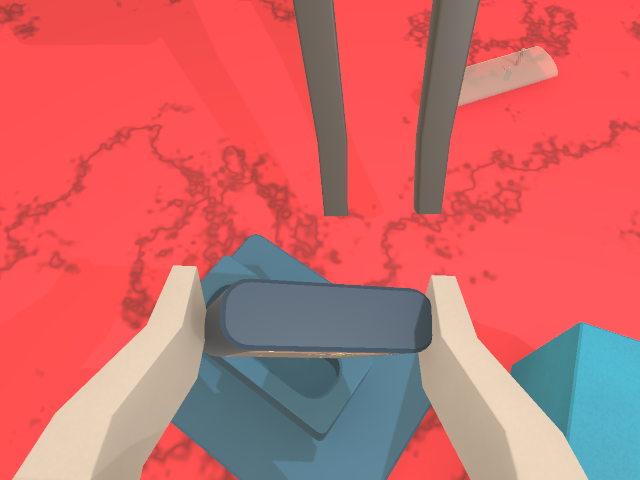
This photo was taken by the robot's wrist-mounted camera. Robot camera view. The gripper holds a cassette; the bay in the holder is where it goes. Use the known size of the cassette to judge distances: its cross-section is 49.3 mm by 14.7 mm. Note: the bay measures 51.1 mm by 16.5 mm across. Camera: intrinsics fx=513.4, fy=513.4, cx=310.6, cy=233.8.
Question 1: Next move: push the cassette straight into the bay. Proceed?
Not yet. Tilt the cassette's tail end 14 degrees left and 15 degrees away from the camera, pivoting on its bottom. Roll it 38 degrees clockwise, as seen from its tail end. Move the cassette 3 mm left and 3 mm away from the camera. Then guide it straight in.

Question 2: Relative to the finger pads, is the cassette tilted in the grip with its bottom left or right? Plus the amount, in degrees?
17 degrees left

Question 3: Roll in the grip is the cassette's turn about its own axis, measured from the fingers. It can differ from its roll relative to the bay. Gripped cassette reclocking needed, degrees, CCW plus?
-2°

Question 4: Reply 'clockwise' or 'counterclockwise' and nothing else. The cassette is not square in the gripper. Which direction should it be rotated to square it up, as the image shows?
clockwise

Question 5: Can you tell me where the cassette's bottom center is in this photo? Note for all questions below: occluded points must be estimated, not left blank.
(278, 332)

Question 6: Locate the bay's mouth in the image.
(270, 336)

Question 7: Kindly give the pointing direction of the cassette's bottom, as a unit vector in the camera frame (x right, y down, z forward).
[-0.30, 0.25, 0.92]

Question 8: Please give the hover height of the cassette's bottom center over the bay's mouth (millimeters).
13

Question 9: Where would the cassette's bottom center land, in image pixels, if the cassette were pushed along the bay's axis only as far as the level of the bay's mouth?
(280, 344)
